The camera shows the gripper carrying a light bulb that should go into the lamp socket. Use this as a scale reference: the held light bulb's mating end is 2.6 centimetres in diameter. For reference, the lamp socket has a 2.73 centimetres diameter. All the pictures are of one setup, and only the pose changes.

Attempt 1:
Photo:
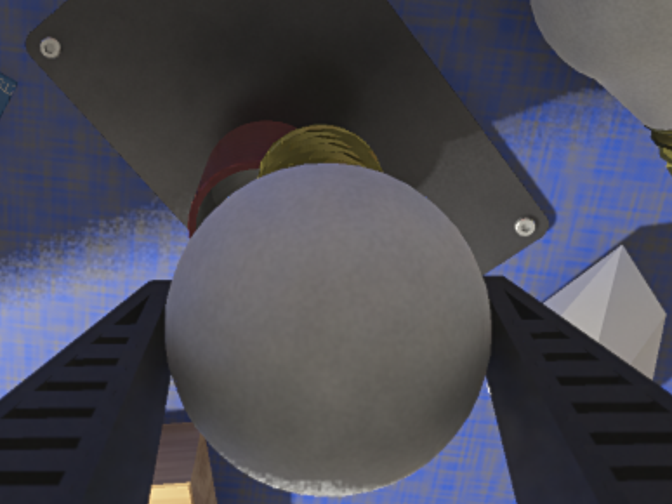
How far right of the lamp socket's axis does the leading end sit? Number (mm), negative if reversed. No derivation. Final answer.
+11.8
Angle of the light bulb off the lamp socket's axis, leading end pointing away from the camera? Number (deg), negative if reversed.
0
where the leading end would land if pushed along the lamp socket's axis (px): [320, 181]
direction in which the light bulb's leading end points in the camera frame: [0.01, -0.35, 0.94]

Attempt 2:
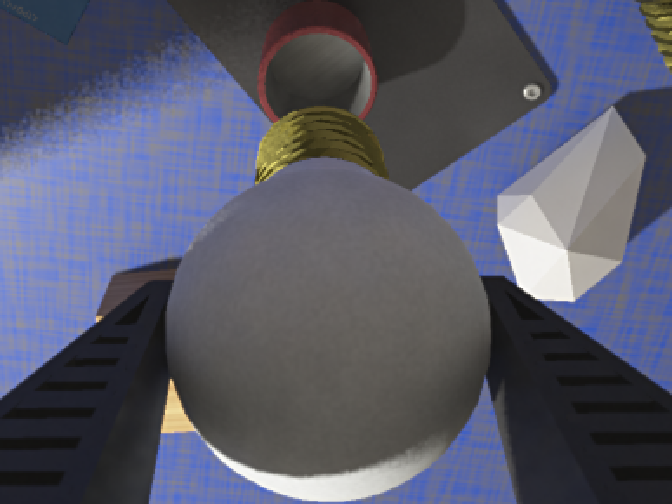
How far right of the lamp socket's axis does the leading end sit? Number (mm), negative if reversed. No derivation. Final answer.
0.0
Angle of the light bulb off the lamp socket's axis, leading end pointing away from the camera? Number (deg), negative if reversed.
0
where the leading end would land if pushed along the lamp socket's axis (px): [317, 86]
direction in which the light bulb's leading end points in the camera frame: [0.01, -0.43, 0.90]

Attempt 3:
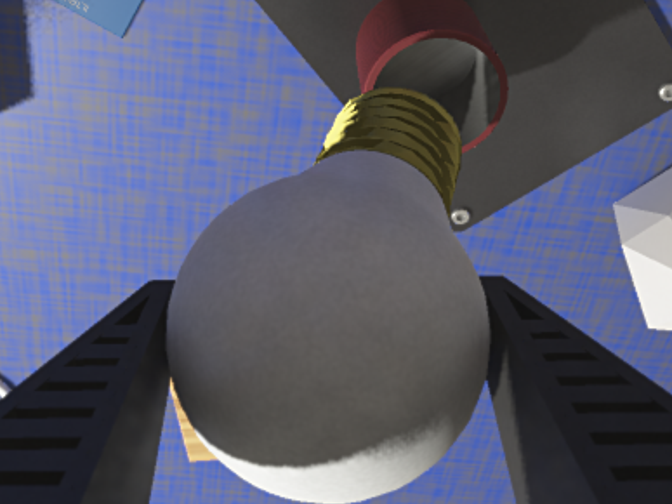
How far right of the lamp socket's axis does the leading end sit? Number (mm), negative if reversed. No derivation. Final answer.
-9.7
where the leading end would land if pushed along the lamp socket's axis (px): [389, 105]
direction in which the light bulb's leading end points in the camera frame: [0.29, -0.51, 0.81]

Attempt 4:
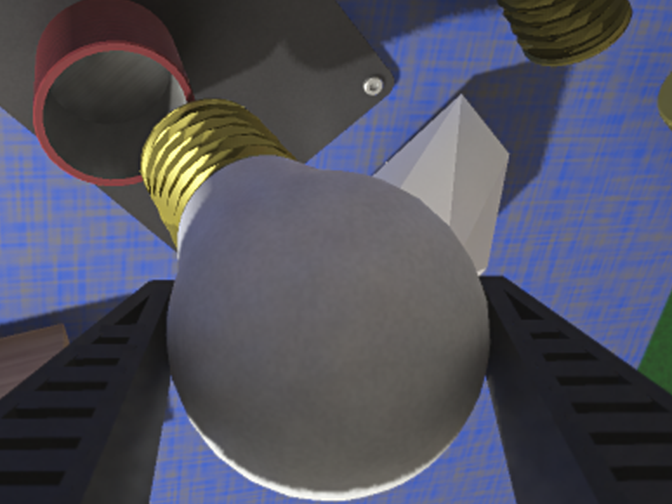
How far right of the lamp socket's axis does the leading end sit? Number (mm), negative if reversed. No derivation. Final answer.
+14.2
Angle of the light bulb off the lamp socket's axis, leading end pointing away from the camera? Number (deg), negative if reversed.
-2
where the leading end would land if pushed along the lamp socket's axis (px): [198, 140]
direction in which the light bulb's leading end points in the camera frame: [-0.41, -0.46, 0.79]

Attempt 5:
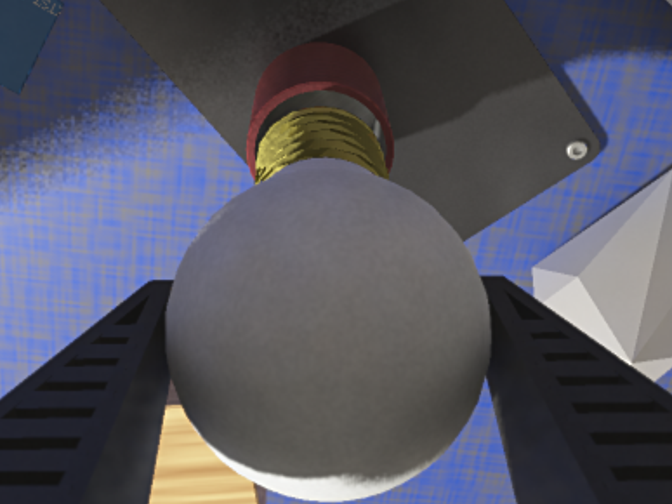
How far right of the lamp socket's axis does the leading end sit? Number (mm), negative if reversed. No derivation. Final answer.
0.0
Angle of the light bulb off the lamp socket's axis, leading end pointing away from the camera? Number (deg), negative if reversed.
0
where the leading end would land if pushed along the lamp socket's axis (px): [320, 152]
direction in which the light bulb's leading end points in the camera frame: [0.01, -0.43, 0.90]

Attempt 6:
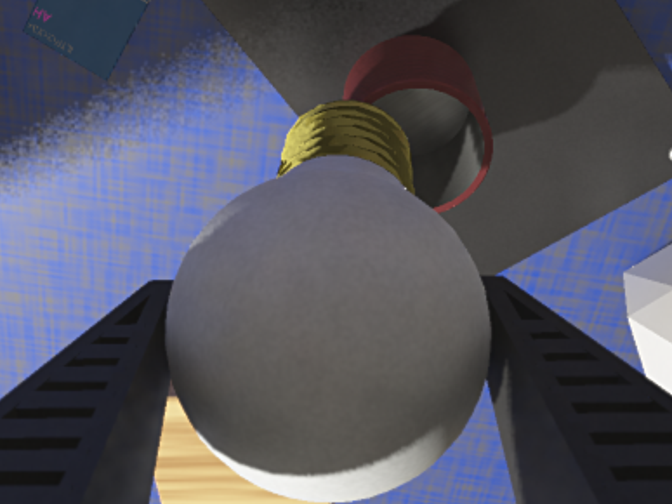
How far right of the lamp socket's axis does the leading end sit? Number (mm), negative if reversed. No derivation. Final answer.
-13.5
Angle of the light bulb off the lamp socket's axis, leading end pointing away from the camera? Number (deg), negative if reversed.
0
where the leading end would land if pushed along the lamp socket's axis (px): [348, 151]
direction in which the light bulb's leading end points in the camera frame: [0.11, -0.46, 0.88]

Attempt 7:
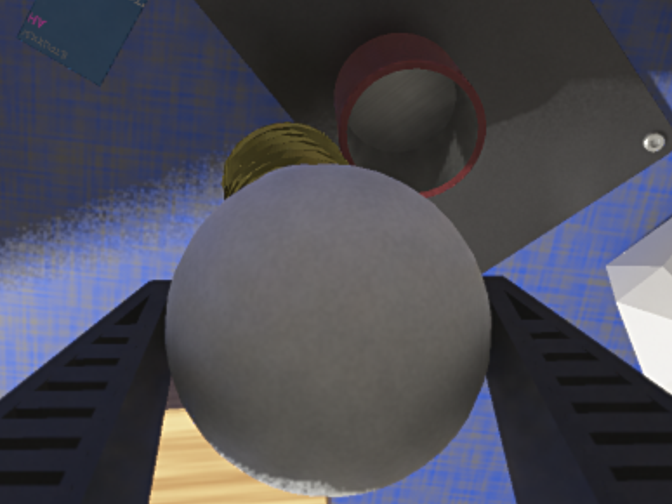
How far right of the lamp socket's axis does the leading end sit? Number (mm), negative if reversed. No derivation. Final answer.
-27.2
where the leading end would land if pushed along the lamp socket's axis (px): [286, 165]
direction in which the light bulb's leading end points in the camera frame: [-0.12, -0.36, 0.93]

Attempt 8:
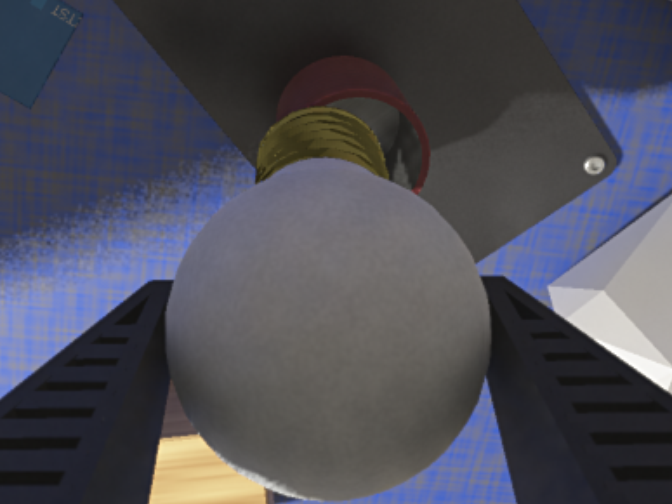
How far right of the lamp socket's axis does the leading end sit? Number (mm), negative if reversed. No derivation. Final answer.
-6.9
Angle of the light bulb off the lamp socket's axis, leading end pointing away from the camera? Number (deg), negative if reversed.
-3
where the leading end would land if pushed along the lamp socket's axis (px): [320, 160]
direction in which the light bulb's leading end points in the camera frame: [0.01, -0.43, 0.90]
